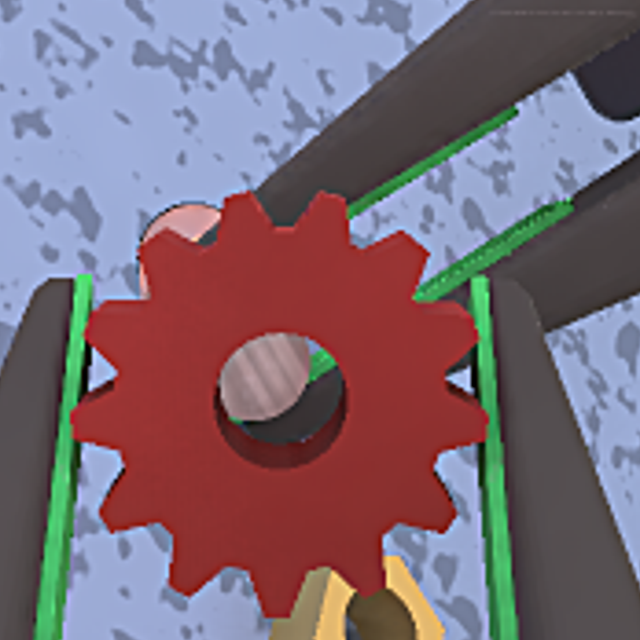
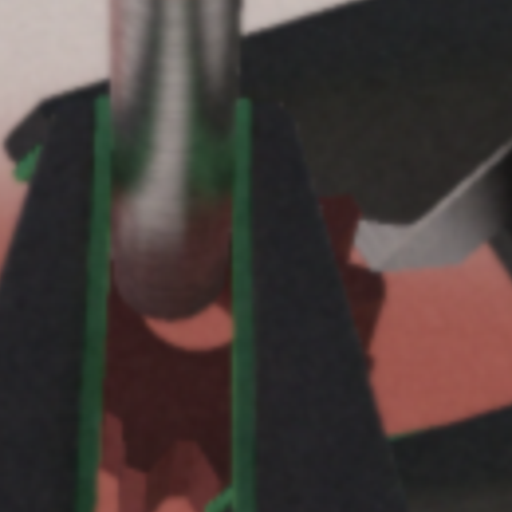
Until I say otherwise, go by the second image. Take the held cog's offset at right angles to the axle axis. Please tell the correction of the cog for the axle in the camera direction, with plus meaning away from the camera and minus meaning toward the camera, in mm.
+0.8 mm
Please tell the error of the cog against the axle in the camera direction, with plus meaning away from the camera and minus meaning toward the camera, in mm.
-0.8 mm
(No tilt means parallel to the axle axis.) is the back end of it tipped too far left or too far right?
left
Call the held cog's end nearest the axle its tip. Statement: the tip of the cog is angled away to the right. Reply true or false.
true
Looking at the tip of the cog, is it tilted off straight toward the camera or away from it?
Toward
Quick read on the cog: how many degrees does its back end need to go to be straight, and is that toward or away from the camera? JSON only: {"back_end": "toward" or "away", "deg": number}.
{"back_end": "toward", "deg": 3}
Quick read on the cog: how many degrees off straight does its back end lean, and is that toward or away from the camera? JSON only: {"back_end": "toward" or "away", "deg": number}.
{"back_end": "away", "deg": 3}
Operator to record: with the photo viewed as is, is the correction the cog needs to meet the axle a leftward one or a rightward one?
Leftward
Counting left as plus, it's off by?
-1.7 mm
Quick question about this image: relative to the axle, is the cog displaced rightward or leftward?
It's displaced rightward.
